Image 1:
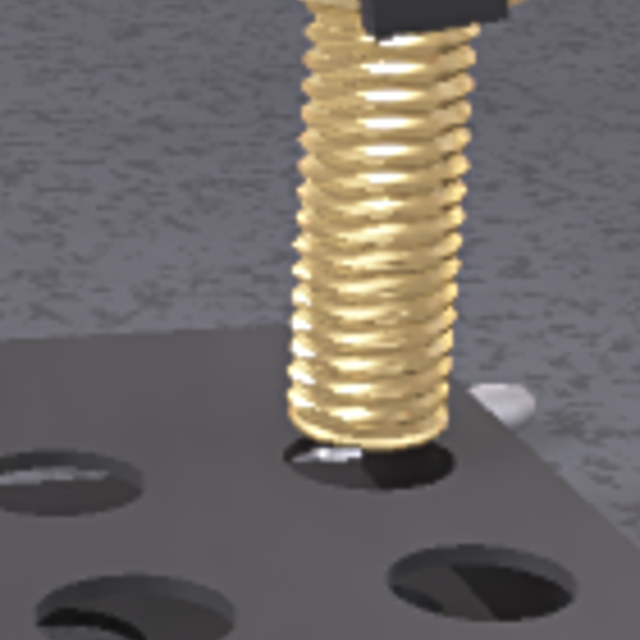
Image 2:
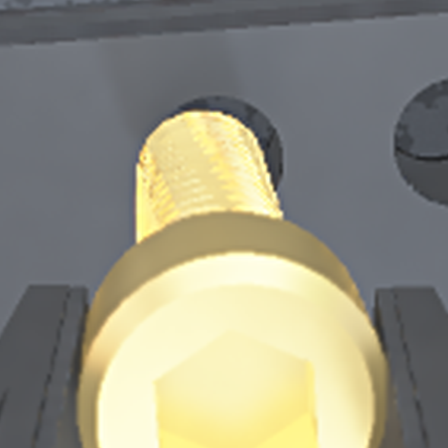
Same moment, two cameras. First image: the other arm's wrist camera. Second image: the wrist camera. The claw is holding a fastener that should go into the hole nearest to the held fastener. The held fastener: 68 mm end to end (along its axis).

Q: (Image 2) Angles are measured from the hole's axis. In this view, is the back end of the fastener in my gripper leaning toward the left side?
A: No
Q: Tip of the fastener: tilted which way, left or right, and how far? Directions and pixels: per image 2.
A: 3° to the left
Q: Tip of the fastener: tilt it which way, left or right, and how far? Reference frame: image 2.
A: 3° to the right
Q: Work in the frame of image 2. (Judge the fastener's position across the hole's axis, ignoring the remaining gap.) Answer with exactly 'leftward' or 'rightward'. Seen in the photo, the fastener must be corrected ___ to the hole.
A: rightward
